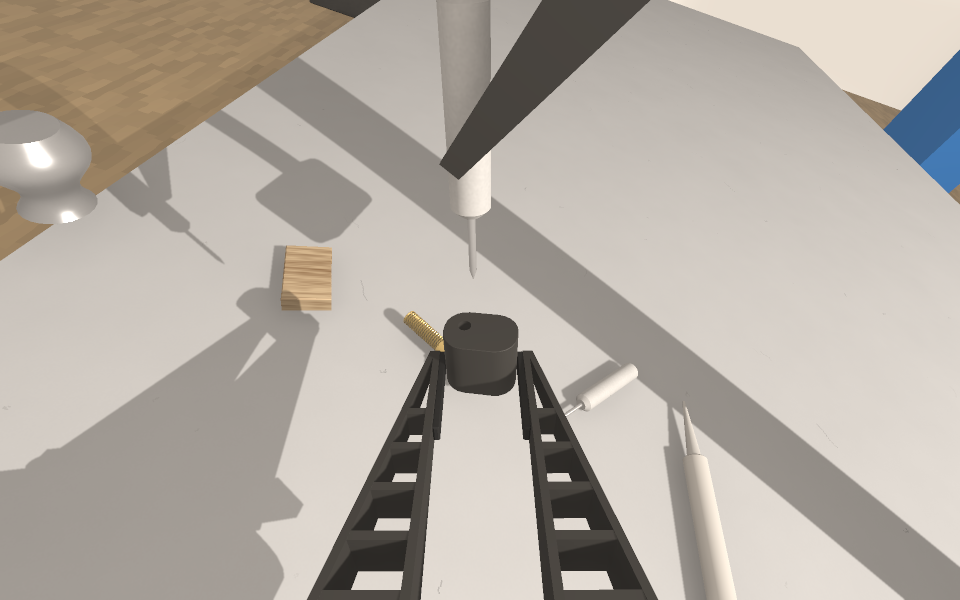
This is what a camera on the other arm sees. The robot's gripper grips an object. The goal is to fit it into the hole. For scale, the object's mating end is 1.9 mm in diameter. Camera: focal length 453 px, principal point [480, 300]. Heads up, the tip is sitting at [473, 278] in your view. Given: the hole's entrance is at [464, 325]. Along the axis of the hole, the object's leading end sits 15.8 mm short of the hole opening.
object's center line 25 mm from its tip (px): [470, 193]
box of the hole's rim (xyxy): [457, 320, 471, 330]
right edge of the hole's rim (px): [471, 325]
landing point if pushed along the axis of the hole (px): [474, 321]
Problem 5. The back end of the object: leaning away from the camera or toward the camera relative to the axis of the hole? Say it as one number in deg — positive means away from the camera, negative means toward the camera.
0
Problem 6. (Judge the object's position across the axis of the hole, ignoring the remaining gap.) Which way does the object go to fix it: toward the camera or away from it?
Toward the camera, 1.5 mm.
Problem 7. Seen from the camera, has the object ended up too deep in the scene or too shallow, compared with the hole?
Too deep
